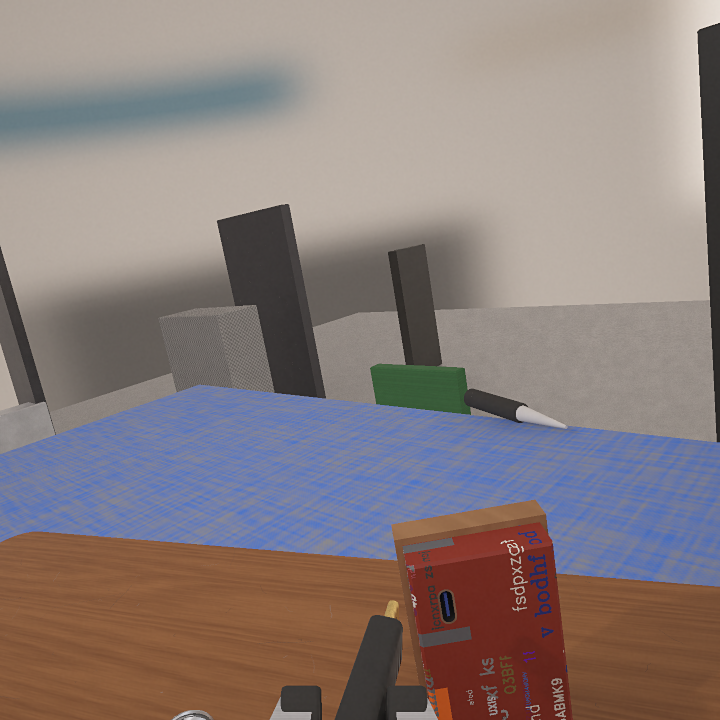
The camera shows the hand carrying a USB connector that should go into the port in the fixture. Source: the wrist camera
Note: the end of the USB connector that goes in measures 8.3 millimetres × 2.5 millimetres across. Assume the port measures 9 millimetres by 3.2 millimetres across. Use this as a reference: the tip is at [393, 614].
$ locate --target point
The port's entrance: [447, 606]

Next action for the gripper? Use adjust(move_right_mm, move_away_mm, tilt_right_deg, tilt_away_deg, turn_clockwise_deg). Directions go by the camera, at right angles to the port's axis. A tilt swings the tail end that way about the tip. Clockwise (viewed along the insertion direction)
adjust(13.0, 12.1, 19, -5, -11)
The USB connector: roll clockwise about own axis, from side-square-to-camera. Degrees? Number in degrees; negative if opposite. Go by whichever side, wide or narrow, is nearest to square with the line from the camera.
-12
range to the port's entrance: 16.8 cm
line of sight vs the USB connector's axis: 45°
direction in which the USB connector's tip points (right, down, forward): [0.28, -0.35, 0.89]
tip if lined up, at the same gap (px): [459, 647]
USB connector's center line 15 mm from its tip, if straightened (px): [400, 660]
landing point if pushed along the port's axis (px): [388, 575]
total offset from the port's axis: 18 mm
